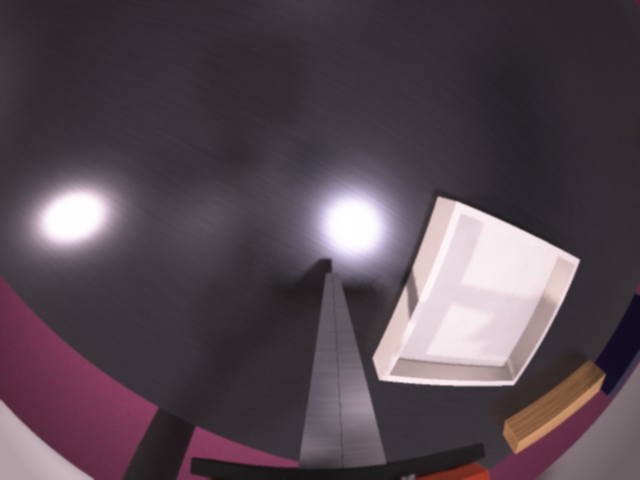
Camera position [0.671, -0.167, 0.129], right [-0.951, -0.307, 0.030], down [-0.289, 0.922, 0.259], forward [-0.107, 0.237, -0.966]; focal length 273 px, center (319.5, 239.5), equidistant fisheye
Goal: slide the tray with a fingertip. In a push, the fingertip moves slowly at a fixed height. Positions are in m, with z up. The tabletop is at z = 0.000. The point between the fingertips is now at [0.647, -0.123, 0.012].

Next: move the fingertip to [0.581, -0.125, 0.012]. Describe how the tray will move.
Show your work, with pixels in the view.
The push goes from [331, 275] to [448, 304].
In the view, it goes mostly right.
The center of mass is at [486, 308]. Projected to the push's height, it's at [491, 312].
The push's line passes through the center of mass.
Pushing right, through the center of mass, slides it with almost no turn.
Answer: It slides along with almost no turn.

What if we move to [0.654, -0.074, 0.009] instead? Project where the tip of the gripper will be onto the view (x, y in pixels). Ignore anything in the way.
[291, 349]

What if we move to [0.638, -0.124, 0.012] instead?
[351, 278]

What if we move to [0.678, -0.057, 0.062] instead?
[219, 433]

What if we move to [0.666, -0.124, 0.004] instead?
[294, 258]
